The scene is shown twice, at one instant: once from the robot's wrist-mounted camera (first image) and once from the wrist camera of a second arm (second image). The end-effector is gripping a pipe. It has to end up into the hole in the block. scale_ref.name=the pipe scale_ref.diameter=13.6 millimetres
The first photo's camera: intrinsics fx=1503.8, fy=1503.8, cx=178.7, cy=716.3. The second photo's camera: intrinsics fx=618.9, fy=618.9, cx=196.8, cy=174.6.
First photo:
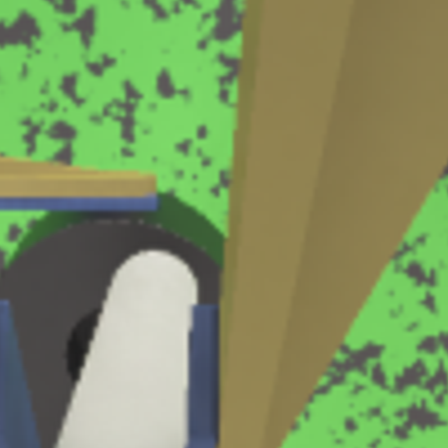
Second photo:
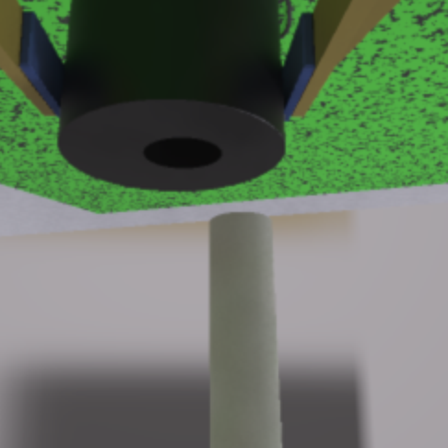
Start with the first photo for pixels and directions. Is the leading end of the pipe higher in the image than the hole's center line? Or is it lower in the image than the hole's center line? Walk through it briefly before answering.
Tip at (154, 296), hole at (116, 357)
Gap along the axis ≈ 13.3 mm
Pushed straight in, it lands at (155, 280)
Its miss has a component of 76.5 px toward the top of the picture
Scale that way ≈ 6.11 px/mm
Offset = 76.5 / 6.11 = 12.5 mm
Answer: Higher

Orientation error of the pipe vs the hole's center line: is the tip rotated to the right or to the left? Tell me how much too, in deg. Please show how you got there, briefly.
Tip at (154, 296)
50 mm back along its center line: (138, 374)
If it were straight, that would be at (147, 374)
The difference has a component of 8.2 px to the left
At about 7.93 px/mm, that's 8.2 / 7.93 = 1.0 mm
Its back end leans asin(1.0 / 50) = 1° that way, so its tip points to the right
Answer: Right, 1°
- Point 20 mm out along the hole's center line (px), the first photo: (111, 387)
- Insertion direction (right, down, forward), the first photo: [0.00, -0.45, 0.89]
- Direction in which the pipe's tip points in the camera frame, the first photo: [0.02, -0.45, 0.89]
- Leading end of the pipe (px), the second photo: (240, 221)
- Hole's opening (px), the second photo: (182, 153)
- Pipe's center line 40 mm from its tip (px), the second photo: (245, 419)
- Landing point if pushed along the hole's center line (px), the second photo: (239, 165)

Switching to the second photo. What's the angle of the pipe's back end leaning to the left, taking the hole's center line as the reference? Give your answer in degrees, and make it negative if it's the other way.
0
